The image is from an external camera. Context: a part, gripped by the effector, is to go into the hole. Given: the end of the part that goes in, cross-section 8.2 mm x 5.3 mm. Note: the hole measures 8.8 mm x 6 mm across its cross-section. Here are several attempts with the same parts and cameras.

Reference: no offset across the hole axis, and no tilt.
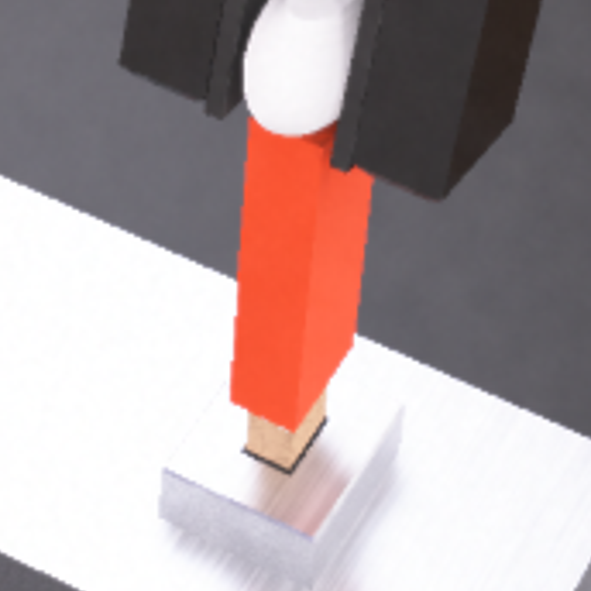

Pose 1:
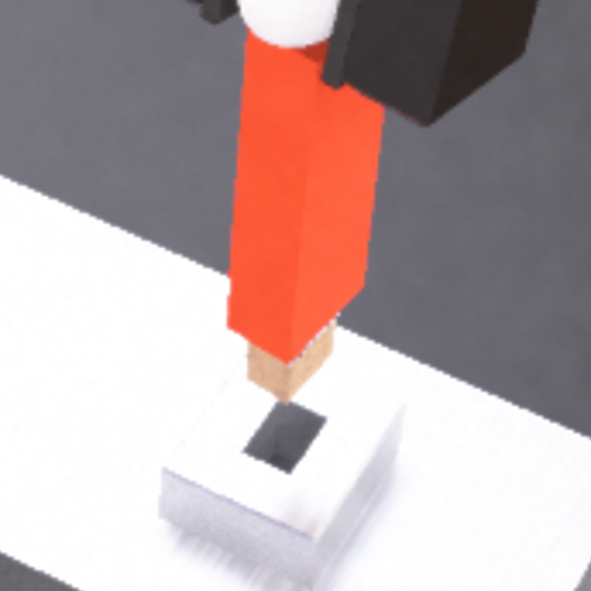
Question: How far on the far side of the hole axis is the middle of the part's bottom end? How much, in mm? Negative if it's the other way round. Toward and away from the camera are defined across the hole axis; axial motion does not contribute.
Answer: -2.5
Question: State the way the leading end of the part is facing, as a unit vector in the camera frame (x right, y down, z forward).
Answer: [-0.07, 0.78, 0.62]

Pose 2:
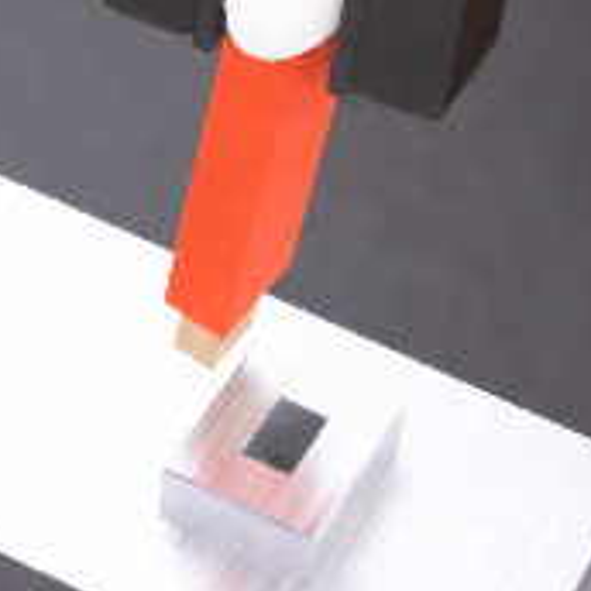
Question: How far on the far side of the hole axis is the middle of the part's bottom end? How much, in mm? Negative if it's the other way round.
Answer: 9.9
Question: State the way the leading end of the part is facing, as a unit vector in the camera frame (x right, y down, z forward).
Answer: [-0.19, 0.73, 0.66]

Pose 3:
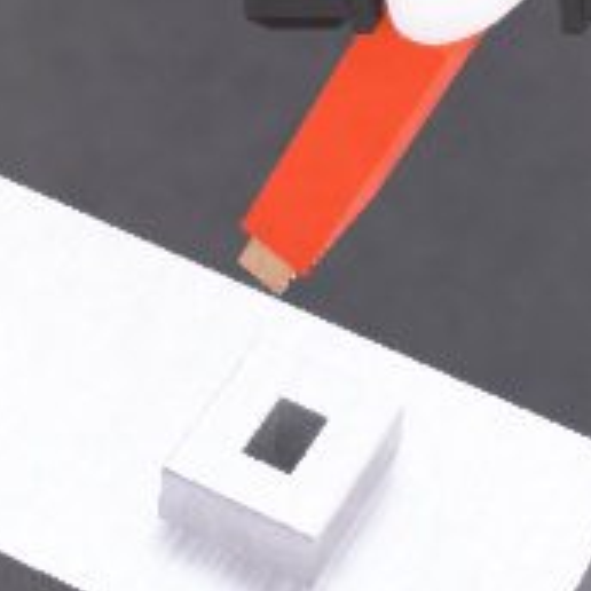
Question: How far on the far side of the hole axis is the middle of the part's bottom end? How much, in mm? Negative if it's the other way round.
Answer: 0.1
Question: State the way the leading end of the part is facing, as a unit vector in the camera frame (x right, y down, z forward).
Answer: [-0.31, 0.58, 0.76]

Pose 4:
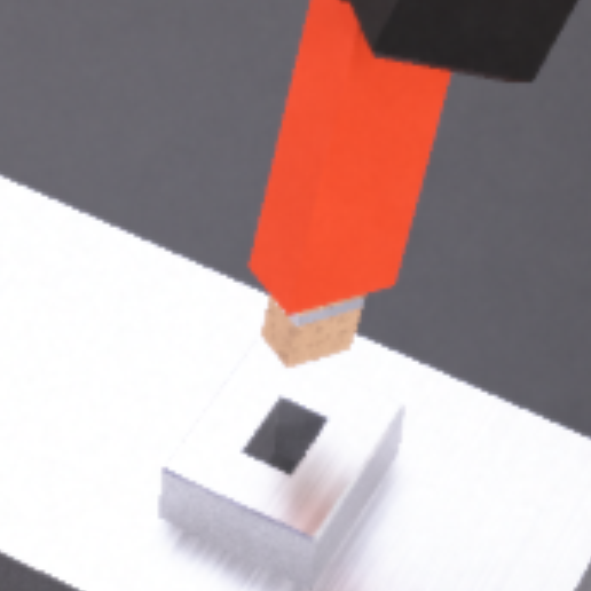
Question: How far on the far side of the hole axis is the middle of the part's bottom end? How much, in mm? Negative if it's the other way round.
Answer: 3.1
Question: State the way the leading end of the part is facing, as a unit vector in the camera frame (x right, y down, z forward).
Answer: [-0.19, 0.83, 0.52]

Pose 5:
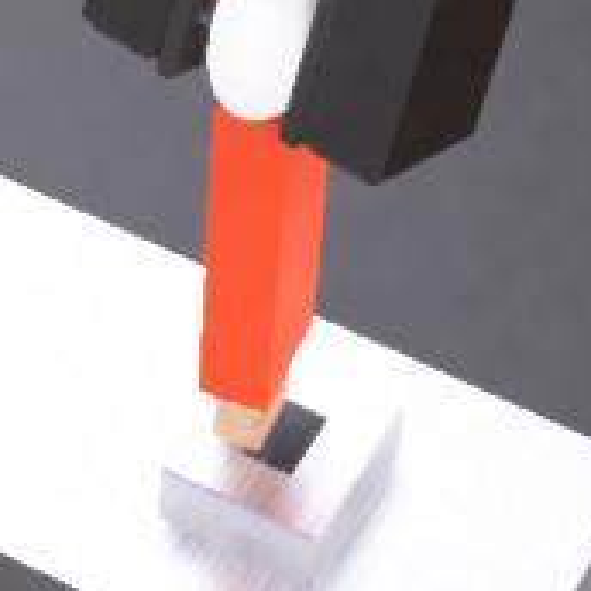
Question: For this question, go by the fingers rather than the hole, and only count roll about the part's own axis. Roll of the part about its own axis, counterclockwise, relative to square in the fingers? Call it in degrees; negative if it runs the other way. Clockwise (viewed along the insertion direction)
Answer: 16
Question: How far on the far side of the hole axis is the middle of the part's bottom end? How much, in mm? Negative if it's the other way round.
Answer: 1.9
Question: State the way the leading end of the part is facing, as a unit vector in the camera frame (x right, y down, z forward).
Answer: [-0.07, 0.78, 0.63]

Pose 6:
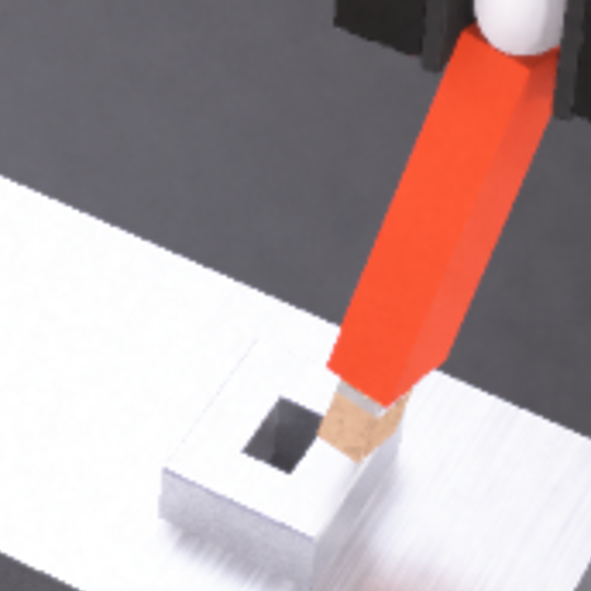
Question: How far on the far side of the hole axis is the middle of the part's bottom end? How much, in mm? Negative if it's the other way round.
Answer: -3.4
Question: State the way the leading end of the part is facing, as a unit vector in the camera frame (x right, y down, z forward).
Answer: [-0.32, 0.86, 0.39]

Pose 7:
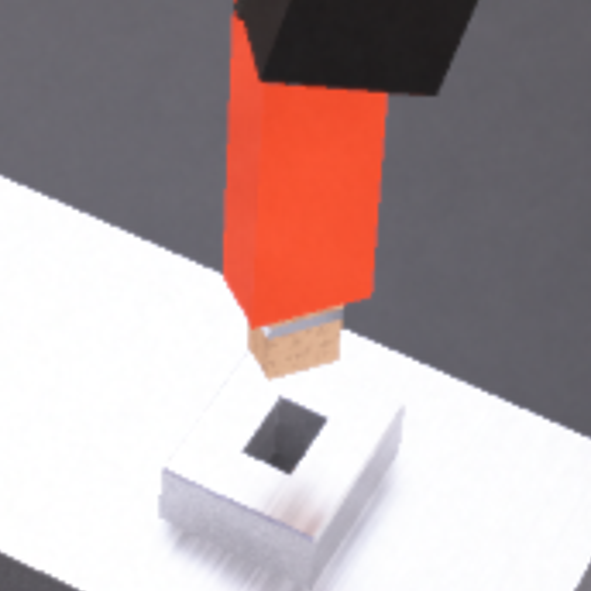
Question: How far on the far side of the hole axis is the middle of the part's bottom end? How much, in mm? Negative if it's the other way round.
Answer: 0.0
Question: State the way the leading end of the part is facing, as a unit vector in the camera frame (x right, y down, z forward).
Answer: [-0.05, 0.83, 0.56]
